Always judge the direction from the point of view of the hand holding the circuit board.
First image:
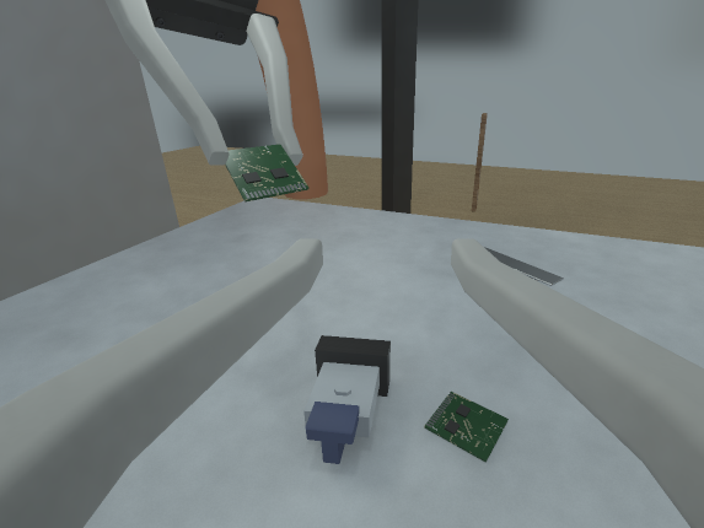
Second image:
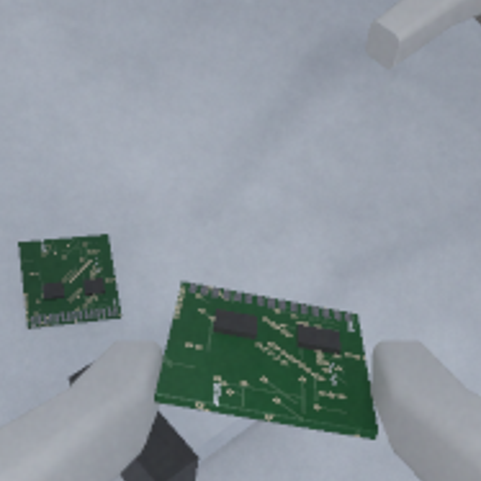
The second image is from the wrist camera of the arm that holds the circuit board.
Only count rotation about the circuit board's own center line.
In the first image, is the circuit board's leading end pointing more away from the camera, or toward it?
Toward
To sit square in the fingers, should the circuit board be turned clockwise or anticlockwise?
Anticlockwise
